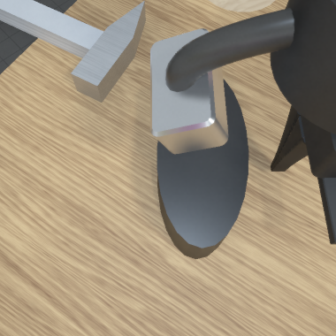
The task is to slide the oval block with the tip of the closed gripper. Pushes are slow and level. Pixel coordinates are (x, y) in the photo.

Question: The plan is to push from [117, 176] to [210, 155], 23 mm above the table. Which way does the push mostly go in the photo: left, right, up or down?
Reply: right

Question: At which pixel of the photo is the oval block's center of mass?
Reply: [199, 161]

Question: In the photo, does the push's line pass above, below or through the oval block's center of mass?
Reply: Through it

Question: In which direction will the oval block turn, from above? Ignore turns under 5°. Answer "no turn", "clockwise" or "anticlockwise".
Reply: no turn
